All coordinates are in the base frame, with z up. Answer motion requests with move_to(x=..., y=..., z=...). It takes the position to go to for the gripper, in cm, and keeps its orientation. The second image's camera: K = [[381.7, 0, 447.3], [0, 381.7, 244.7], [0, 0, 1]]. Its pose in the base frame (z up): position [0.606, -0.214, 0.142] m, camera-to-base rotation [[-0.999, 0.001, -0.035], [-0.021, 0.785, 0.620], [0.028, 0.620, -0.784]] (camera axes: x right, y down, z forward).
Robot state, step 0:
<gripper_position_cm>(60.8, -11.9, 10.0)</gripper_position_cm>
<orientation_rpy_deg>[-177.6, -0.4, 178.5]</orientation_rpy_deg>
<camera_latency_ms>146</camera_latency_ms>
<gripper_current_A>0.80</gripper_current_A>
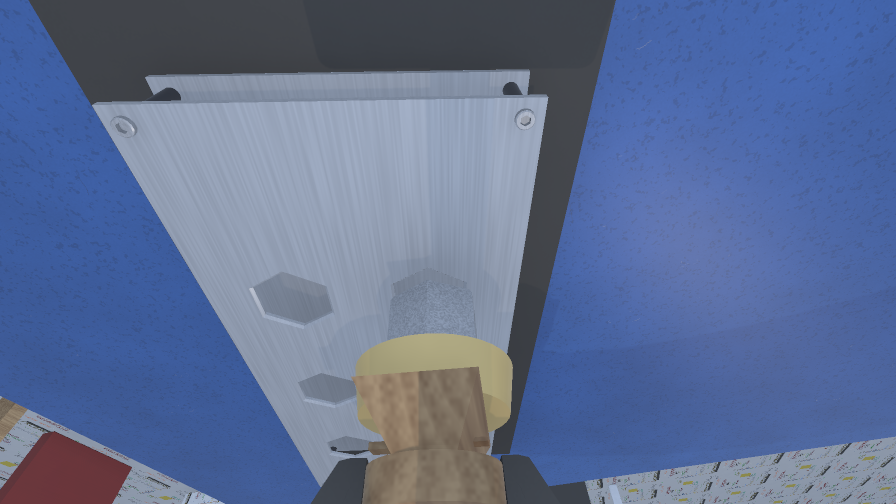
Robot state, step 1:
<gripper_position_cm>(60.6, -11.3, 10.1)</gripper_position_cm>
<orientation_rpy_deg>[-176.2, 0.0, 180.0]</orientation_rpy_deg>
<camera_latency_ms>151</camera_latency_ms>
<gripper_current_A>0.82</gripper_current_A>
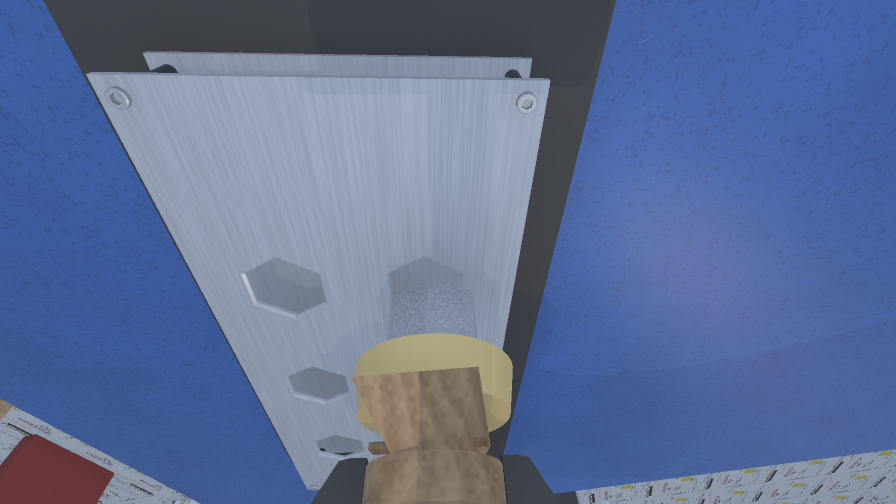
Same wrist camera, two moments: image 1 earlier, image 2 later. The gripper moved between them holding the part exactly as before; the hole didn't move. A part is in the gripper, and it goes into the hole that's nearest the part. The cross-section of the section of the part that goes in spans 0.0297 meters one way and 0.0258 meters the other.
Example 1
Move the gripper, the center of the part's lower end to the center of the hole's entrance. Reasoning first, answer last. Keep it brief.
Now at (60.6, -11.3, 10.1)
Move by (0.4, 0.9, -1.6)
x: 60.6 + 0.4 = 61.0
y: -11.3 + 0.9 = -10.4
z: 10.1 - 1.6 = 8.5
Answer: move_to(x=61.0, y=-10.4, z=8.5)
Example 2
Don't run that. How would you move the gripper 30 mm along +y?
move_to(x=60.6, y=-8.3, z=10.1)
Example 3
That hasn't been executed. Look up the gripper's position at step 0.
(60.8, -11.9, 10.0)
